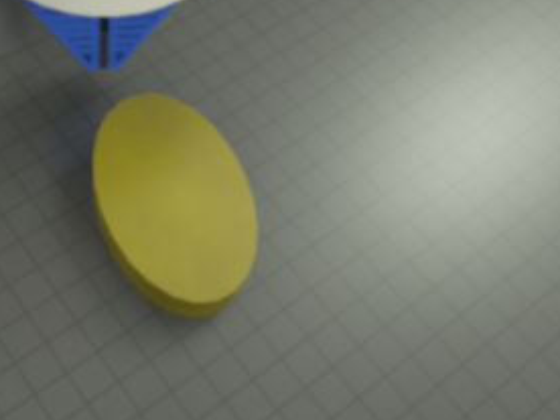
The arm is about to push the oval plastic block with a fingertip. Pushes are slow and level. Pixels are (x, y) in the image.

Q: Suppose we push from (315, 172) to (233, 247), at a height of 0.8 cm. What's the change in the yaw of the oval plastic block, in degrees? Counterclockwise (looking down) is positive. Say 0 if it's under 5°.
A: -25
